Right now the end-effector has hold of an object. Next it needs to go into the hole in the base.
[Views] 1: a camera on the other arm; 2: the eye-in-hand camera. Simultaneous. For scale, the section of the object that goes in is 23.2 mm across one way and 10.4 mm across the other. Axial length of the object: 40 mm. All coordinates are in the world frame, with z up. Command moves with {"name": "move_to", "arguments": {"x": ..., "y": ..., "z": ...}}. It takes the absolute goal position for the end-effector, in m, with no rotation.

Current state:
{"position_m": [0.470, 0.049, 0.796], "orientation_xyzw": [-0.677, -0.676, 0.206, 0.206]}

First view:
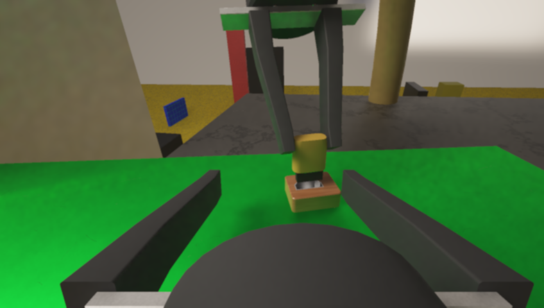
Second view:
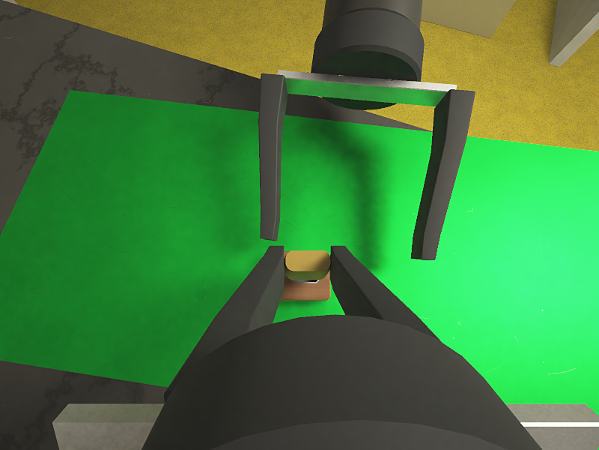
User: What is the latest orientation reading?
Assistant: [-0.677, -0.676, 0.206, 0.206]
